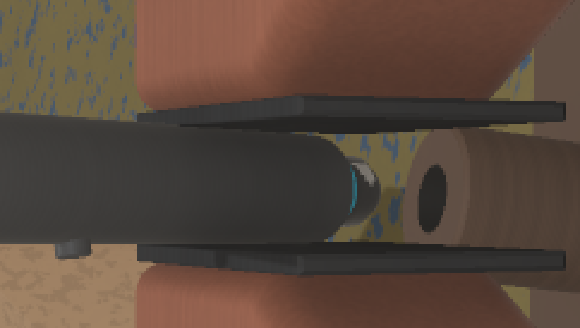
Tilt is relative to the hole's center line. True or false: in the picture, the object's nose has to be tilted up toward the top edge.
False
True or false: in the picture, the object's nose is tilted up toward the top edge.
True
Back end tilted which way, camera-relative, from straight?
Toward the camera.
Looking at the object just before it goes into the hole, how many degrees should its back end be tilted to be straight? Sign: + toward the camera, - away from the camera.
-33°
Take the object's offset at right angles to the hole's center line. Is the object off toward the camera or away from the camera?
toward the camera
